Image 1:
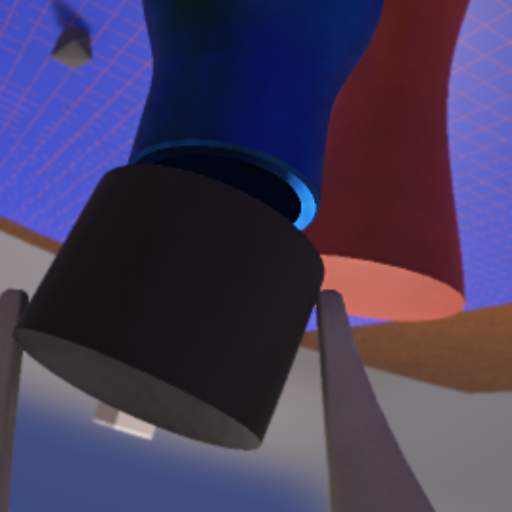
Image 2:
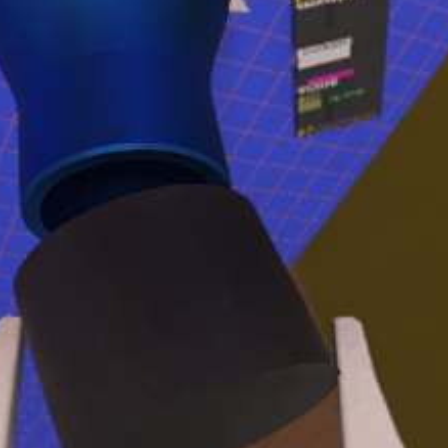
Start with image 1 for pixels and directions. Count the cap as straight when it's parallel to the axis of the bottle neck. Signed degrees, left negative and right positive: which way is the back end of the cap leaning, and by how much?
-12°
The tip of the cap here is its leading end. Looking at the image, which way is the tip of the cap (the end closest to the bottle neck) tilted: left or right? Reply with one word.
right
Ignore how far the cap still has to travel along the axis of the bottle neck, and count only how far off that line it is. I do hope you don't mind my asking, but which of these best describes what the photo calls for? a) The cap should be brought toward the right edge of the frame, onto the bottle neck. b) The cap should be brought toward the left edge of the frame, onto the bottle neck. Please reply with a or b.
a
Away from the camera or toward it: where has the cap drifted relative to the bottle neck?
Toward it
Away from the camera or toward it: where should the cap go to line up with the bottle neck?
Away from it
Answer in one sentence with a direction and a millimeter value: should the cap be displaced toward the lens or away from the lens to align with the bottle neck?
It should be displaced 2 mm away from the lens.
